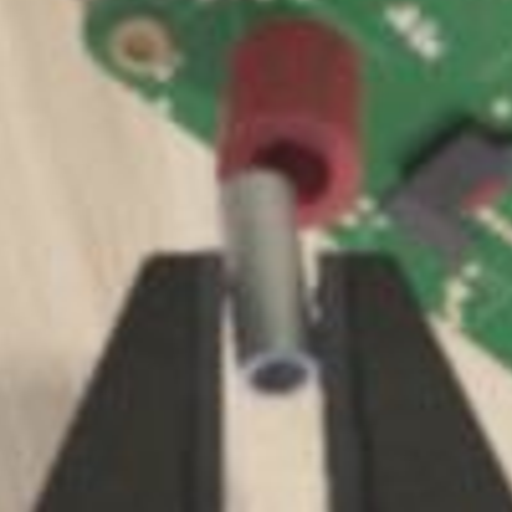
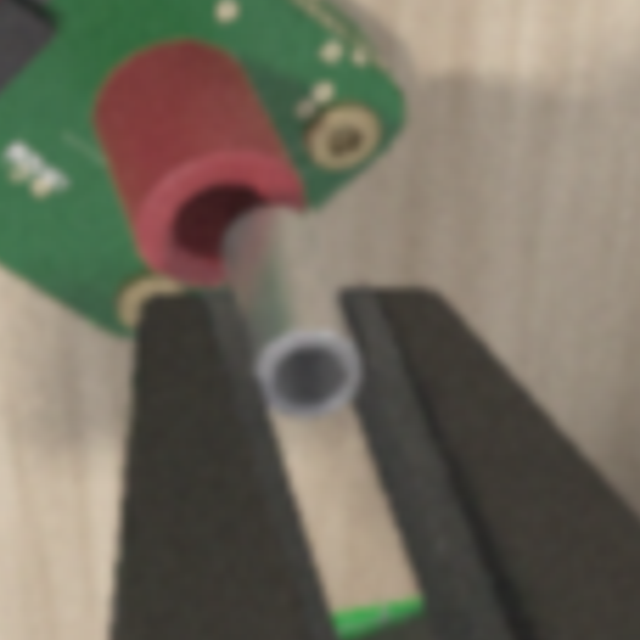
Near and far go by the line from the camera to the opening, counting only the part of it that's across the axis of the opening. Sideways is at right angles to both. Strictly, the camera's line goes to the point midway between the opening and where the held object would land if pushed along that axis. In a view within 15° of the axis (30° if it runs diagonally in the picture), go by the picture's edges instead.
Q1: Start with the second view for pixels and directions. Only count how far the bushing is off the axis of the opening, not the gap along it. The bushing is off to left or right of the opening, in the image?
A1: Right
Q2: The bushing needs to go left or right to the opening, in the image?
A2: Left
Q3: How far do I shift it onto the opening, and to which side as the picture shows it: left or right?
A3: 2.3 mm to the left
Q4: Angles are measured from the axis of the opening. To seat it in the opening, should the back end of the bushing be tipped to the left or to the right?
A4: right
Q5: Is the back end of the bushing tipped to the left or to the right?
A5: left
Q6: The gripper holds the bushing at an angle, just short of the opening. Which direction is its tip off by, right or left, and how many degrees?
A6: Right, 4 degrees
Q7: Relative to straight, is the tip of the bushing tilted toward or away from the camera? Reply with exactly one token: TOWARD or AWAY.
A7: AWAY
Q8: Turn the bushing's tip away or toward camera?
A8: toward
